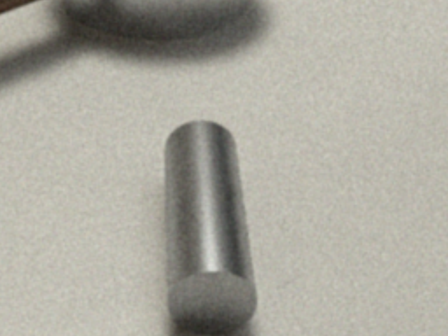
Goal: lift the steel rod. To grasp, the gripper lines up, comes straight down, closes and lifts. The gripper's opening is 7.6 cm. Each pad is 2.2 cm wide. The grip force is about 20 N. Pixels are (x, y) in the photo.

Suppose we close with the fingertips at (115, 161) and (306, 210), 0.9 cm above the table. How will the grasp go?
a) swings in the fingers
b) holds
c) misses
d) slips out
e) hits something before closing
b
